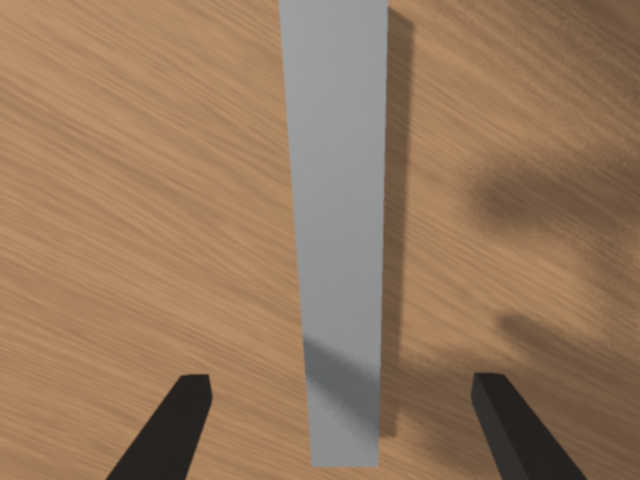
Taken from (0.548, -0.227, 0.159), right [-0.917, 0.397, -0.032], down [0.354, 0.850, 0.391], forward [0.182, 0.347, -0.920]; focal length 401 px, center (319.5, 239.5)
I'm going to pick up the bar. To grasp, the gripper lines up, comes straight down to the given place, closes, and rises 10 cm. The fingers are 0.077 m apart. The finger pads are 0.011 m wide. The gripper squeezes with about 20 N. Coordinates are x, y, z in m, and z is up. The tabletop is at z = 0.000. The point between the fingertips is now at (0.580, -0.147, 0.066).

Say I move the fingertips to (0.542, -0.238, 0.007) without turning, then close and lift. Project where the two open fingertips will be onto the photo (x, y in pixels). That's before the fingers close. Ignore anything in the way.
(224, 34) and (454, 24)

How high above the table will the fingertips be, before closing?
0.007 m

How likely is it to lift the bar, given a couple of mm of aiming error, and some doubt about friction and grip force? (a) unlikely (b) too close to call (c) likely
c

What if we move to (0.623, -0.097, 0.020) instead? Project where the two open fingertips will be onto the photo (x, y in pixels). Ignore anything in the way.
(211, 417) and (377, 417)

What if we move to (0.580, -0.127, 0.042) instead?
(255, 376) and (465, 375)

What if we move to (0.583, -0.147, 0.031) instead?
(228, 321) and (433, 319)

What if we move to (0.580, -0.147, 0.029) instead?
(238, 315) and (441, 313)

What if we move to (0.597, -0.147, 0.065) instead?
(162, 399) and (414, 399)
